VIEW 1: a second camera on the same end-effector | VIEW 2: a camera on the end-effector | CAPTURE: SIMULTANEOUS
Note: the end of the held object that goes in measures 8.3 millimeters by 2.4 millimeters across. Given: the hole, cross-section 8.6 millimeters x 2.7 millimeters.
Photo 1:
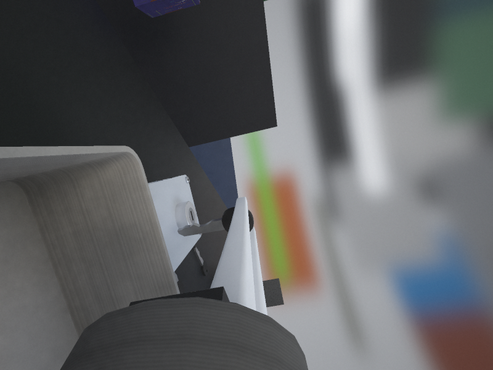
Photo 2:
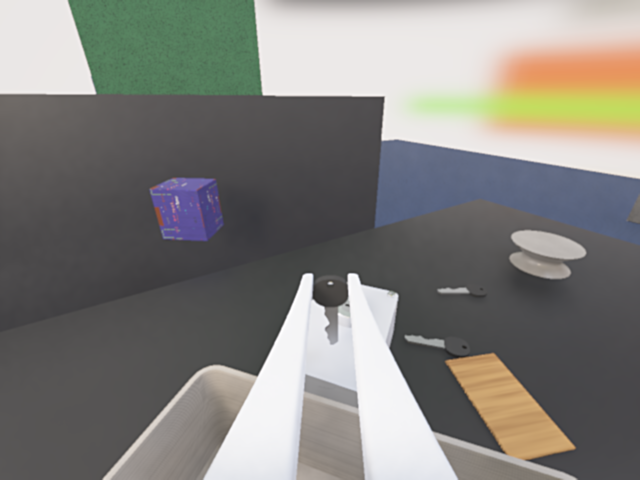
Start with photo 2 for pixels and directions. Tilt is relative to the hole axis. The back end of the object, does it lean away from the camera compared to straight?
No

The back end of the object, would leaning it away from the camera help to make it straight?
Yes

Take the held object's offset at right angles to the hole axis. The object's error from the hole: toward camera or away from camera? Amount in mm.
Toward camera, 40 mm.

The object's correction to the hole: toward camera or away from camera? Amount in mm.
Away from camera, 40 mm.

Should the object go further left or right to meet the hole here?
right

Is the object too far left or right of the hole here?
left
